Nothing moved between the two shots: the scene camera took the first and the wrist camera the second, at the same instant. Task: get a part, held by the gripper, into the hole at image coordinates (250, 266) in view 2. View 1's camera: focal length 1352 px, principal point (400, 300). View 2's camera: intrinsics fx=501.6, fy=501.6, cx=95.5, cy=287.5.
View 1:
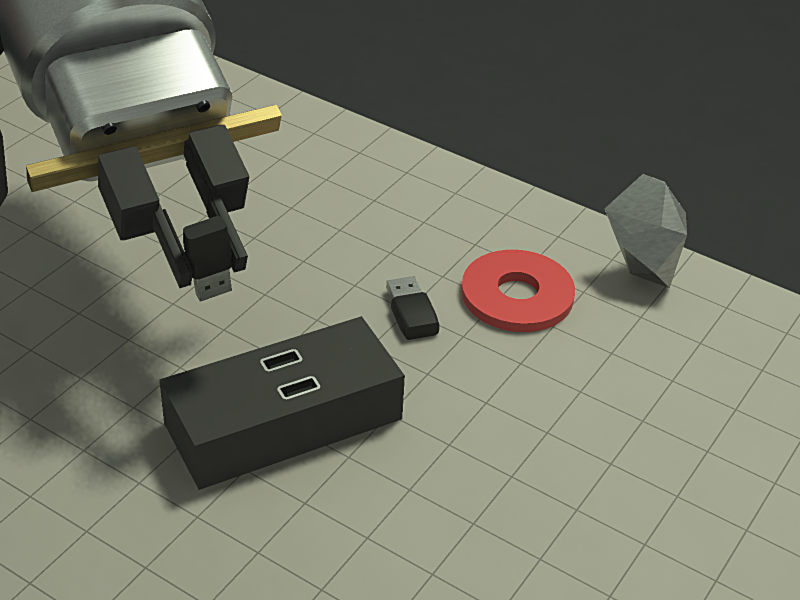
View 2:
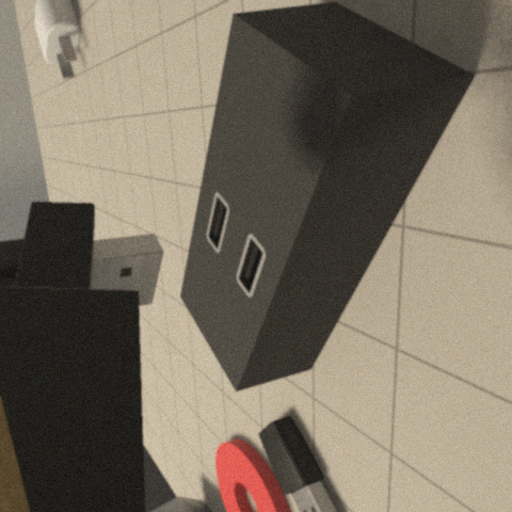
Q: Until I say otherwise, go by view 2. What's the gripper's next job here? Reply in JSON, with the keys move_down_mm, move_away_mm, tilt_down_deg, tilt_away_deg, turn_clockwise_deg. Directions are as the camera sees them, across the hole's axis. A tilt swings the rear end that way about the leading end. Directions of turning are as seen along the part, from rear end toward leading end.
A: {"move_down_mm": 3.5, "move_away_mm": 22.8, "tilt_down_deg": 5, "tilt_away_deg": 1, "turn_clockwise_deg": 0}
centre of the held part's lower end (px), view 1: (213, 292)
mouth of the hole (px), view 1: (281, 360)
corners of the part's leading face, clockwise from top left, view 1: (195, 294), (227, 282), (232, 291), (200, 302)
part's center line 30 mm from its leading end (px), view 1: (205, 229)
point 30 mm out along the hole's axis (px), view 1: (279, 297)
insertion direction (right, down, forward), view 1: [-0.04, 0.75, 0.66]
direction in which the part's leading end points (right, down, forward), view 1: [0.00, 0.70, 0.72]
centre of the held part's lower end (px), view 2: (153, 269)
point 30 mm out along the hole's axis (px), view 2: (121, 297)
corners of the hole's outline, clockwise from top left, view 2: (250, 237), (263, 252), (249, 294), (238, 278)
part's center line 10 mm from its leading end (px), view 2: (93, 277)
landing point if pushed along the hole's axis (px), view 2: (311, 233)
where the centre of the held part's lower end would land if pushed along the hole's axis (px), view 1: (218, 354)
